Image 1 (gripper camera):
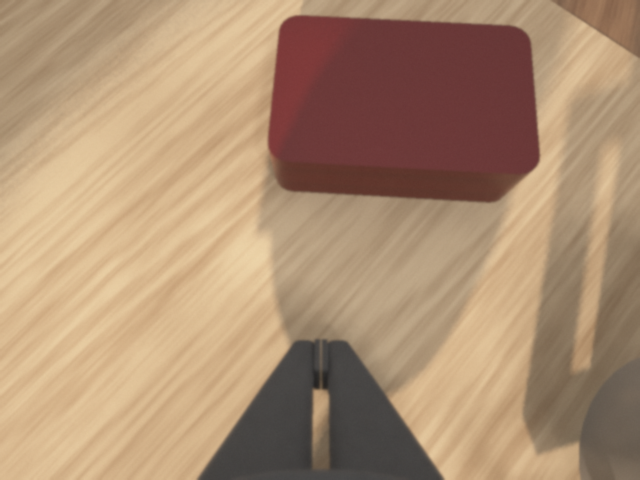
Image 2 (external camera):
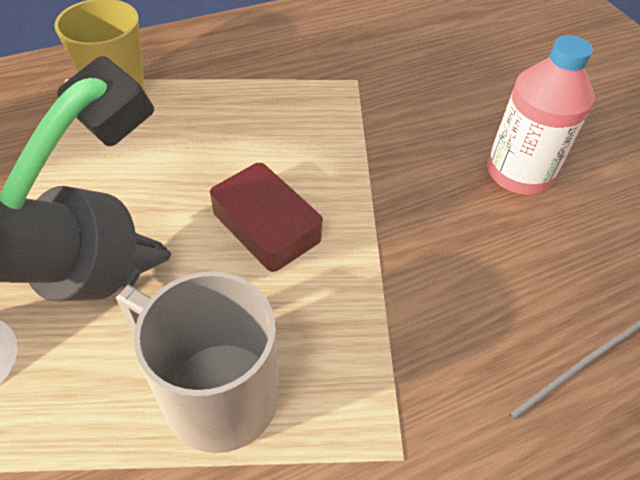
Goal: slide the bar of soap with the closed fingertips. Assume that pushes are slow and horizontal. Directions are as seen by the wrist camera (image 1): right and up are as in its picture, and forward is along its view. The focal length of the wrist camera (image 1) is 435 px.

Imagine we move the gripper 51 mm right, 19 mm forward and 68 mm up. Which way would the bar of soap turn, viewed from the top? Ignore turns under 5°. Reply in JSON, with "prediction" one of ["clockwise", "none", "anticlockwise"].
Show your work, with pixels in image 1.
The push goes from [320, 348] to [456, 156].
In image 1, it goes mostly up.
The center of mass is at [397, 111].
The push's line passes right of the center of mass.
Pushing up, right of the center of mass, turns it counterclockwise.
Answer: {"prediction": "anticlockwise"}

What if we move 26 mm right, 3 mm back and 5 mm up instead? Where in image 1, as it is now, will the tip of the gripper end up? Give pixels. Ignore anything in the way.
[401, 334]
